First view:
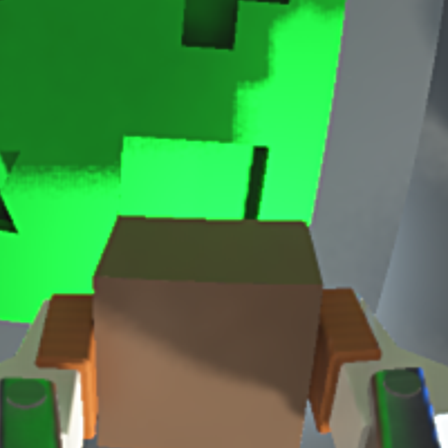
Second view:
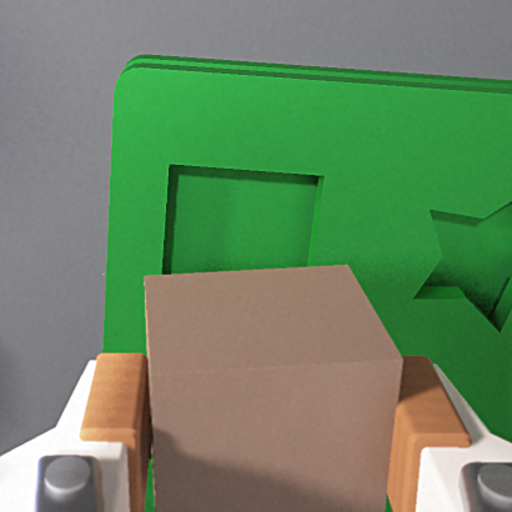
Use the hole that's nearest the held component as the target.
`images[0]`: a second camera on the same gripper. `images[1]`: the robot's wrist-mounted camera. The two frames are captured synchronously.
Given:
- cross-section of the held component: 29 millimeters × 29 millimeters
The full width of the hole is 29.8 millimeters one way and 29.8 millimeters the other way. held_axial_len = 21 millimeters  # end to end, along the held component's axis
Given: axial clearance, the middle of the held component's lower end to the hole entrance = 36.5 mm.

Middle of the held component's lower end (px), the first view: (208, 300)
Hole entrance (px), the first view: (190, 207)
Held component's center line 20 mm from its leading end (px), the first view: (202, 373)
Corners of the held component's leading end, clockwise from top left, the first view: (117, 214), (306, 220), (290, 375), (119, 368)
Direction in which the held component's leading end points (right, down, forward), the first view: [0.16, -0.21, 0.96]
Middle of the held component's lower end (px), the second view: (244, 354)
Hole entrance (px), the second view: (239, 240)
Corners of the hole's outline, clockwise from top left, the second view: (169, 164), (324, 175), (305, 313), (159, 301)
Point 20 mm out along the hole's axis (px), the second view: (245, 290)
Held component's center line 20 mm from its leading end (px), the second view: (272, 460)
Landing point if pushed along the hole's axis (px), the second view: (233, 247)
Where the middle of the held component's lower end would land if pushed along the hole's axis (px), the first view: (195, 201)
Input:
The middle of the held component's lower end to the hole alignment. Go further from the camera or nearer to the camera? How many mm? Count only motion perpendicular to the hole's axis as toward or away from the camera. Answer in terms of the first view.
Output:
Further, 1.3 mm
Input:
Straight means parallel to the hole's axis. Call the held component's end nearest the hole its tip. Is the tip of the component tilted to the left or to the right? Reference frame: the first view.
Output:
The tip is tilted to the right.
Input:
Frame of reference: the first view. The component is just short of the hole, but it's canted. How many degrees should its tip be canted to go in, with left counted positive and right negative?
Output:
+6°
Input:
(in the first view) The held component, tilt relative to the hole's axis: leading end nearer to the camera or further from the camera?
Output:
Further
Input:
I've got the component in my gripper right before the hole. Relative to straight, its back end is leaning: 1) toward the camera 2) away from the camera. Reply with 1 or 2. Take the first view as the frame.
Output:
1
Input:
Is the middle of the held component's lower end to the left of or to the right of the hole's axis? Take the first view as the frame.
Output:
Right
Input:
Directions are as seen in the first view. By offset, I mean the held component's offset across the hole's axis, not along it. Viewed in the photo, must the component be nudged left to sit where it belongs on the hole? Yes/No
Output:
Yes
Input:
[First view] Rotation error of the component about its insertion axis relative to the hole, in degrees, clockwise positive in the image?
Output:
-5
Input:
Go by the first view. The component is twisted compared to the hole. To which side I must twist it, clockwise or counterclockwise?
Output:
Clockwise
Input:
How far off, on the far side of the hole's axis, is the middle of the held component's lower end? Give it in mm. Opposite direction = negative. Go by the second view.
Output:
1.3
